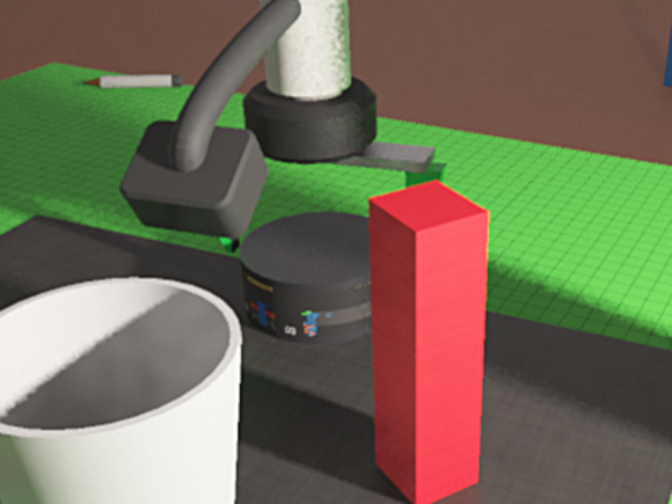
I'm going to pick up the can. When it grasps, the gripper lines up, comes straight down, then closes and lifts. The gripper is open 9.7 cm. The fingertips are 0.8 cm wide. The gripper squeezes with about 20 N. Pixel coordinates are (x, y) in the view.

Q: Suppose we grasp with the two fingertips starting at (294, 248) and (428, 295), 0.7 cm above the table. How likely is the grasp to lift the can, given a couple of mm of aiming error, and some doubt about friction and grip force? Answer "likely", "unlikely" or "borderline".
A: borderline
